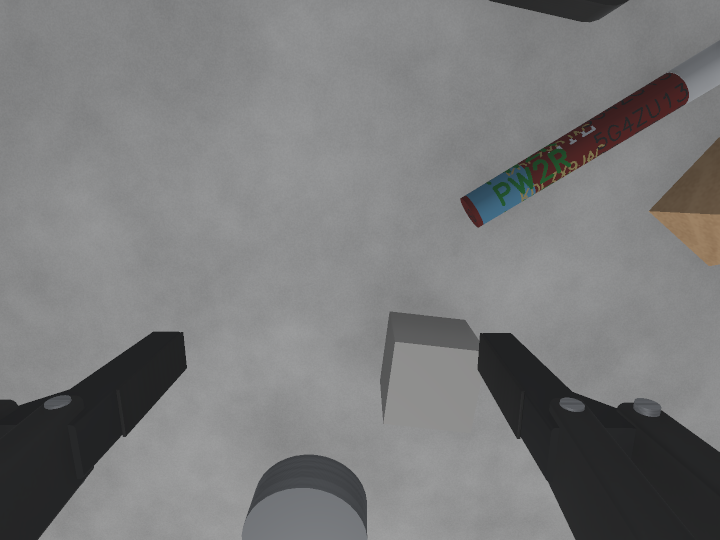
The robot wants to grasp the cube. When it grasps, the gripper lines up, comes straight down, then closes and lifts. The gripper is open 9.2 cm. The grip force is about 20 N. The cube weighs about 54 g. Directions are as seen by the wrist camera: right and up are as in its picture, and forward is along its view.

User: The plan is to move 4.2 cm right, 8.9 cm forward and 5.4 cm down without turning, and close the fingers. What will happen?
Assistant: The fingers miss it, and close on air.

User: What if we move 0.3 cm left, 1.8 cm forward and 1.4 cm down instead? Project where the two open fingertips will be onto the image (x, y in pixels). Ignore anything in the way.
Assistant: (198, 378) and (456, 380)

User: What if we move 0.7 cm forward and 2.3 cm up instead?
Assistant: (194, 275) and (472, 276)

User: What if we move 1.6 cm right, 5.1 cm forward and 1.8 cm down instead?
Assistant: (270, 370) and (482, 371)

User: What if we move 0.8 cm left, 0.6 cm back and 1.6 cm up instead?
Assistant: (152, 301) and (458, 302)

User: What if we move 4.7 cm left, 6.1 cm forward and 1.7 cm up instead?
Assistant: (137, 287) and (337, 287)

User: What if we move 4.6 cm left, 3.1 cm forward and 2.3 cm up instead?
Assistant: (101, 274) and (337, 275)

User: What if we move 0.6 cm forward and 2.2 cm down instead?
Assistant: (192, 413) and (473, 415)
